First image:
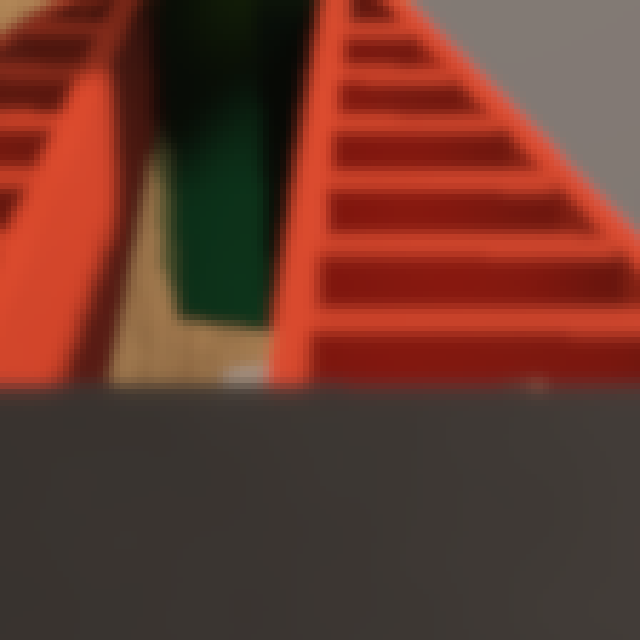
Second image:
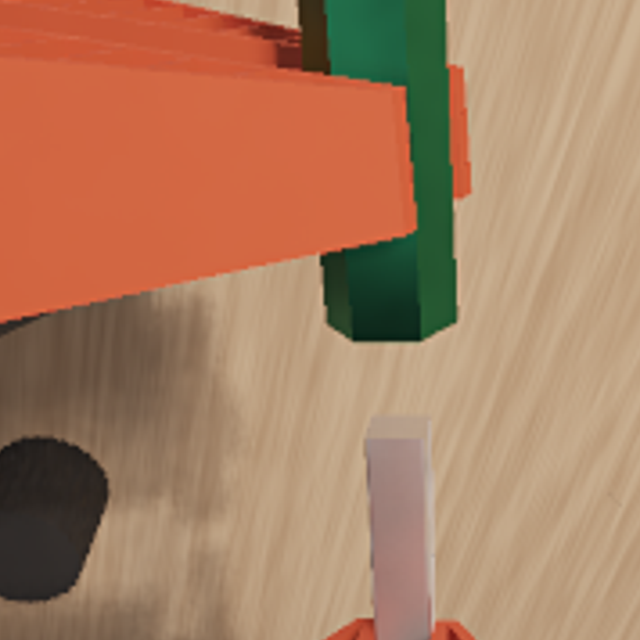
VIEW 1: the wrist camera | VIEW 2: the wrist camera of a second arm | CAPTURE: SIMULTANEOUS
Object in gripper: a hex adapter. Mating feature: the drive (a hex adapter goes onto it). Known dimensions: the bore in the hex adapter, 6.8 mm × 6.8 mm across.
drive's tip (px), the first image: (269, 389)
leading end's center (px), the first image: (246, 280)
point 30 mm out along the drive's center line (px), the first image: (253, 39)
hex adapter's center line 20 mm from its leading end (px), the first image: (236, 42)
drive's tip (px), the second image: (398, 426)
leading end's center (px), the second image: (392, 325)
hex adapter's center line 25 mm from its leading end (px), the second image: (375, 64)
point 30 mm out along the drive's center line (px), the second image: (388, 128)
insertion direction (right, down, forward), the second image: [-0.01, 0.91, 0.43]
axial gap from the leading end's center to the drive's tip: 10.5 mm
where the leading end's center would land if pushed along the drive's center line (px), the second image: (395, 421)
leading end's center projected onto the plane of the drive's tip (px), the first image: (252, 397)

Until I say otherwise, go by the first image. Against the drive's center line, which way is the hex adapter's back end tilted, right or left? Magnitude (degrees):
0°

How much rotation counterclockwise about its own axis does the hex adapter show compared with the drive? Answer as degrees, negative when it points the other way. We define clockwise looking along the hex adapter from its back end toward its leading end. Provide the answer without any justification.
+2

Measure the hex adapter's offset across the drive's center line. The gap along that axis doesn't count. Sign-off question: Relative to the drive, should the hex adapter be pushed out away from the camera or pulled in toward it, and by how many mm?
Out away from the camera, 0.7 mm

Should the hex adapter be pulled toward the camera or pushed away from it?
pushed

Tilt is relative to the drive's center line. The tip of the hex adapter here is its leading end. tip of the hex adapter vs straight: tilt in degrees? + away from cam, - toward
+2°

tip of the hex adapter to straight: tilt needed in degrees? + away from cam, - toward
-2°

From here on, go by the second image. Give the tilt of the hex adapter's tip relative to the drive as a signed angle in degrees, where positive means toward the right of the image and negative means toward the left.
+2°
